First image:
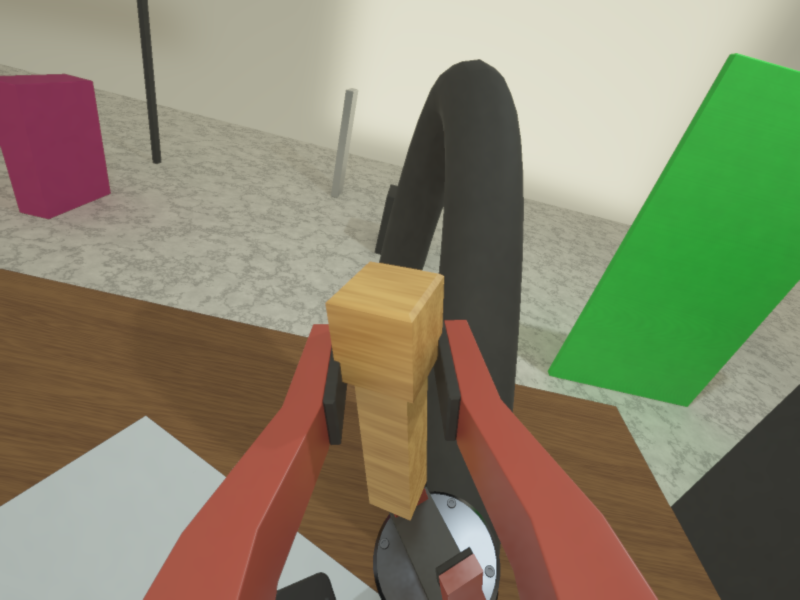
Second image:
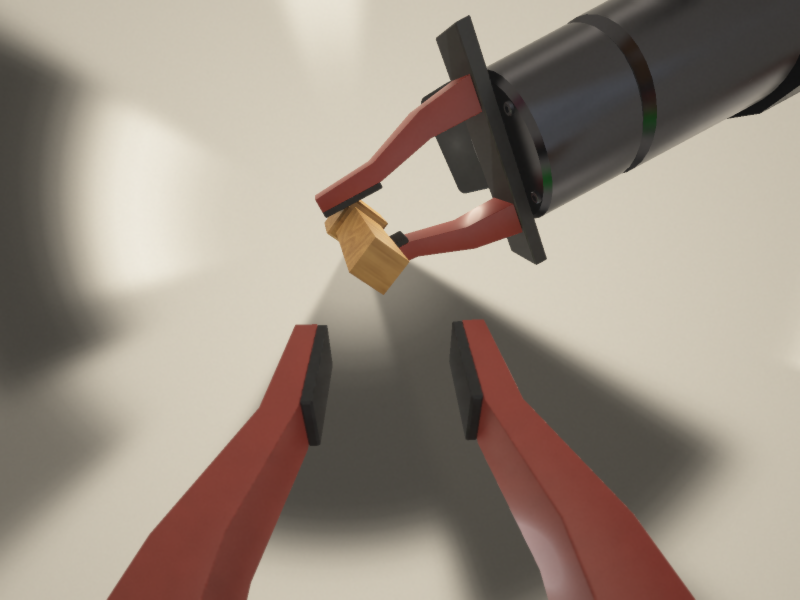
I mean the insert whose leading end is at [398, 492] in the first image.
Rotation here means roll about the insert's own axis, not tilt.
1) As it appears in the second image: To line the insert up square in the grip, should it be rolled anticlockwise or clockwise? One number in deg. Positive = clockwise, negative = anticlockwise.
26
